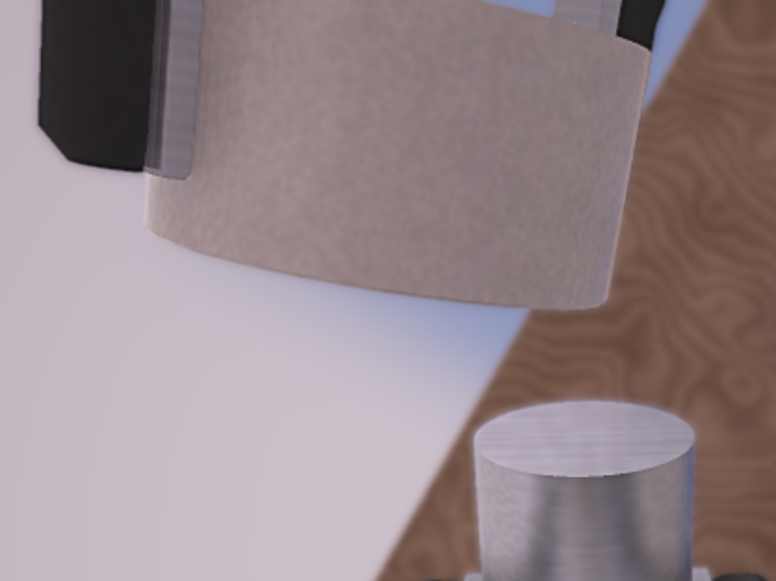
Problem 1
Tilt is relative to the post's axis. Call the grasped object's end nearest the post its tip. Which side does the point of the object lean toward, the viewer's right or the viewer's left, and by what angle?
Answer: The viewer's left, 11.6°
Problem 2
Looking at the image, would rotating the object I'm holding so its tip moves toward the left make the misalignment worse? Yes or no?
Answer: Yes
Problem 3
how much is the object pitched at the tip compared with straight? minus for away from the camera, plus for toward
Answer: +6.3°
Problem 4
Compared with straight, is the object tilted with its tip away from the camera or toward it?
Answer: It's tilted with its tip toward the camera.
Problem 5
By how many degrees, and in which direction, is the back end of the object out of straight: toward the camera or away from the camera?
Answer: 6.3°, away from the camera
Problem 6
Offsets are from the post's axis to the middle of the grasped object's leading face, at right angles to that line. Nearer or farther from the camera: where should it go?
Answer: farther
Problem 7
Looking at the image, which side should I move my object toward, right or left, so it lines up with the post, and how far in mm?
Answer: Right, 16.2 mm
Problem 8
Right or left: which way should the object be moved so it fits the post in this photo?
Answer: right
